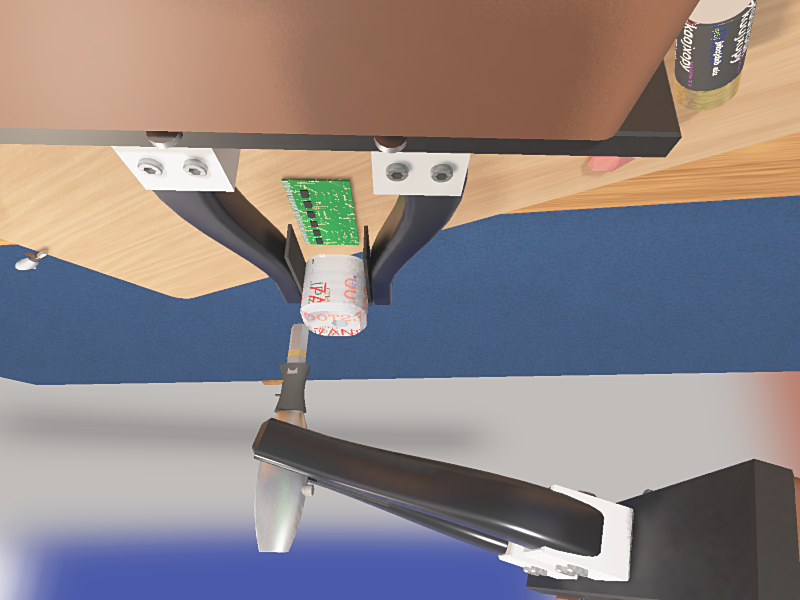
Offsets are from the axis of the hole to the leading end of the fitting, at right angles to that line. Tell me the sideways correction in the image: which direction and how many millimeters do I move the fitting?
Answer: Right, 11.4 mm
